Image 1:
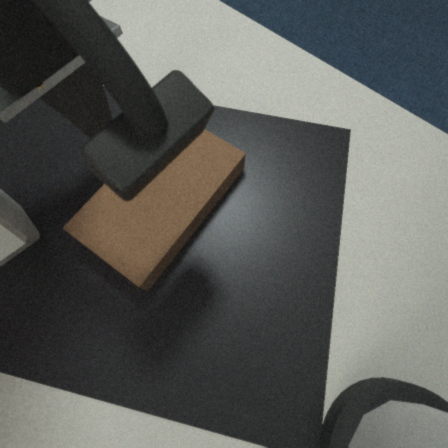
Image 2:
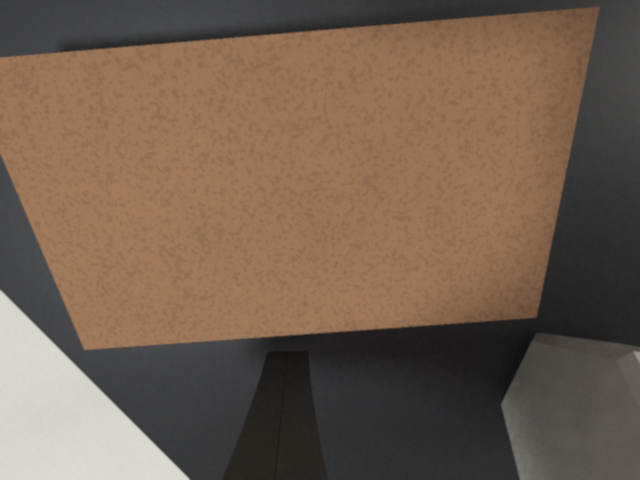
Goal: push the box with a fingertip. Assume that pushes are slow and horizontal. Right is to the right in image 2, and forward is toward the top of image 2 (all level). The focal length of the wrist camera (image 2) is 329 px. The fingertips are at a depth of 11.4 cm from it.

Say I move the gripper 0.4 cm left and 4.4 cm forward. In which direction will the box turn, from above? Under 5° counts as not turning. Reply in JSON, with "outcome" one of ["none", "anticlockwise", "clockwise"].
{"outcome": "clockwise"}

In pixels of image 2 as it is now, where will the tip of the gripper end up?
[268, 239]

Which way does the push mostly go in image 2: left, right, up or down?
up

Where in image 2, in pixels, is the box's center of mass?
[297, 198]

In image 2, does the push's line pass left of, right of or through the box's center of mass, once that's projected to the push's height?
Left of it
